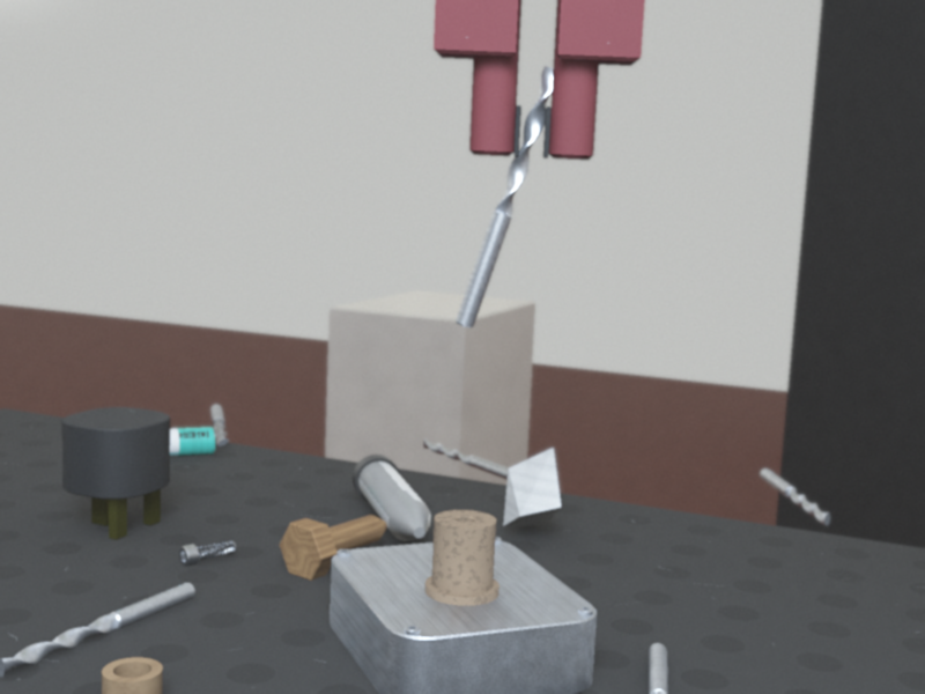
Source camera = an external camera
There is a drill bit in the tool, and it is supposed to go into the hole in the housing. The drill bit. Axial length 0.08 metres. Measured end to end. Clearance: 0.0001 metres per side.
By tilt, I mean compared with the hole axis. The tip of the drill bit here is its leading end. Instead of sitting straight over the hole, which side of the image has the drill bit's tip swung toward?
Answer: Left
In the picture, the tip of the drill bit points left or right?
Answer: left
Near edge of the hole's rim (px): (465, 522)
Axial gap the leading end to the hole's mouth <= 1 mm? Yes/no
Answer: No
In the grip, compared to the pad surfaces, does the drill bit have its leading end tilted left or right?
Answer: Left
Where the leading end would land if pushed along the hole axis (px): (455, 518)
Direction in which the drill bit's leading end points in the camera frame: [-0.33, 0.93, 0.15]
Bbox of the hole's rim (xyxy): [455, 516, 475, 522]
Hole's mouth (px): (465, 519)
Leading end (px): (463, 325)
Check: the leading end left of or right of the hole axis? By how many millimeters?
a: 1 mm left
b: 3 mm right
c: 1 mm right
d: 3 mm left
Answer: d
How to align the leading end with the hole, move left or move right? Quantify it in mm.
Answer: 3 mm right
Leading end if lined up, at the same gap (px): (474, 325)
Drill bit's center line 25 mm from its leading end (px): (491, 247)
